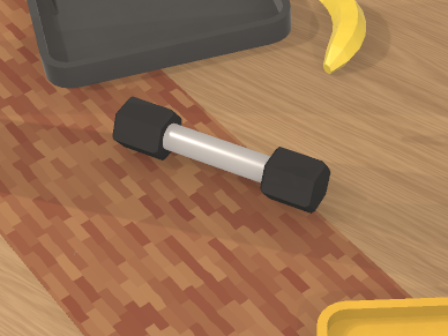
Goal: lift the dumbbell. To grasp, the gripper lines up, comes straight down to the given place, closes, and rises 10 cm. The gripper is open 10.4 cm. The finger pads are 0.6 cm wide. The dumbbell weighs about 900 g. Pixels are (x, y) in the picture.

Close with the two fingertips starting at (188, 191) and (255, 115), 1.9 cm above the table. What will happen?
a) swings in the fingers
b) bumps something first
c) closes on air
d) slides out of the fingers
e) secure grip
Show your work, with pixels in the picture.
Way in: clear.
The fingers overlap it by 1.4 cm from their tips.
Width at the pads: 2.3 cm
Once gripped, the pads press on it head-on.
Weight: about 900 g
Center of mass: (219, 153), 0.1 cm horizontally from the middle of where it's gripped
The pads can hold that.
Answer: e
